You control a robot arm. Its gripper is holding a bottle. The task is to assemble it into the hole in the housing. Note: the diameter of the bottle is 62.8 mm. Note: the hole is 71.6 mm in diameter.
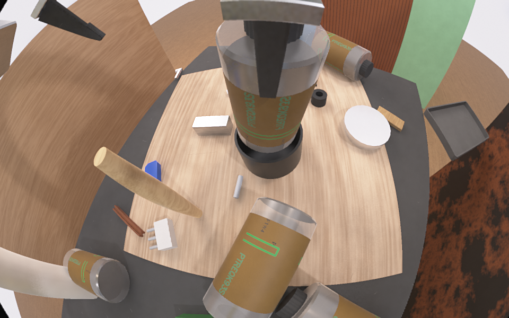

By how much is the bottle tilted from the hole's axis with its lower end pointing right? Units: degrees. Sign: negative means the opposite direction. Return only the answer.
-6.9
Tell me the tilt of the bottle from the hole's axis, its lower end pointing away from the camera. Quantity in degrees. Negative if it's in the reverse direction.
+11.7
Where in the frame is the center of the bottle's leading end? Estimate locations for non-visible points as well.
[267, 125]
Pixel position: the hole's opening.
[268, 131]
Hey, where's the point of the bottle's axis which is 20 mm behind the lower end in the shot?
[267, 115]
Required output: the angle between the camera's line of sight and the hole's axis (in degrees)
36.8
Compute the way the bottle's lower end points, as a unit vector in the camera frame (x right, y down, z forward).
[0.01, 0.31, 0.95]
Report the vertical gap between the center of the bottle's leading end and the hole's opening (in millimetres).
12.3
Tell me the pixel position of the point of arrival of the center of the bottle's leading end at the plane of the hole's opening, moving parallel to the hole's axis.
[268, 132]
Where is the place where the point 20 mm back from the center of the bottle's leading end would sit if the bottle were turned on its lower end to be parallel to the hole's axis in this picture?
[264, 112]
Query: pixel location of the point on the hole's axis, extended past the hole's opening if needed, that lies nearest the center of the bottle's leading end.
[266, 125]
